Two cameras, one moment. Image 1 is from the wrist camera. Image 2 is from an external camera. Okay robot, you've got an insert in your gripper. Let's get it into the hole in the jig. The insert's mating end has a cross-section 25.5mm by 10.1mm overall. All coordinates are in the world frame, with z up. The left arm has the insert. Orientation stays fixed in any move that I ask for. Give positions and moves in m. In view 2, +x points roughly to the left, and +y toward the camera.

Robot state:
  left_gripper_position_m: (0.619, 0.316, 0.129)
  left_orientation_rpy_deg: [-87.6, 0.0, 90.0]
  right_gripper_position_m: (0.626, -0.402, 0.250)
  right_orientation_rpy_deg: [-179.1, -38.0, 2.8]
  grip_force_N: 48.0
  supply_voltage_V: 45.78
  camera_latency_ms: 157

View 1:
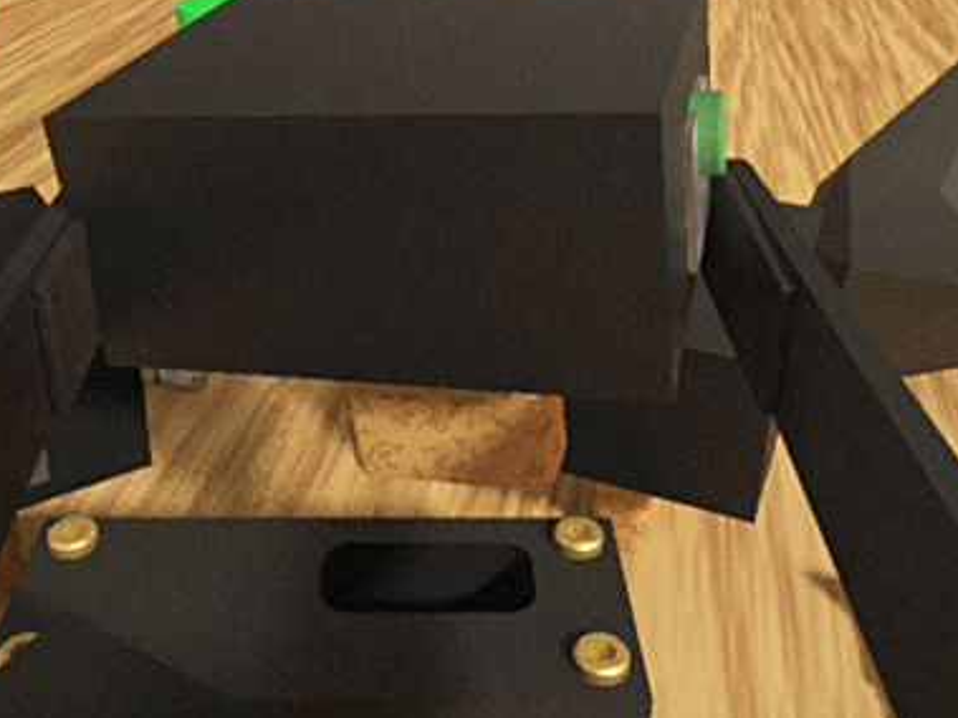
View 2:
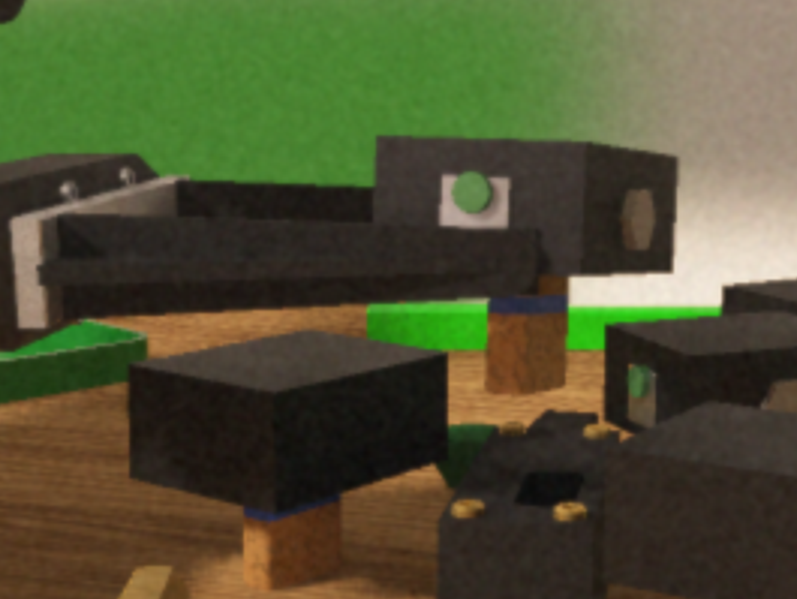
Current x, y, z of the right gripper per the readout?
(0.626, -0.402, 0.250)
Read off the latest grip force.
48.0 N
